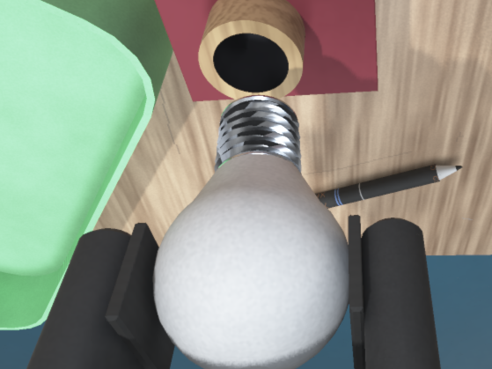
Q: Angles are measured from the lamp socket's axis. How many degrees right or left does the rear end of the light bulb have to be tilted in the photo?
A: 5° left.
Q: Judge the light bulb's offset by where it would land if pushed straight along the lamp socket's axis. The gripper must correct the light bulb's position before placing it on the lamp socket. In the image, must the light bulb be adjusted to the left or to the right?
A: To the left
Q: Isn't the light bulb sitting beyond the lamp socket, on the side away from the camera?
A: No
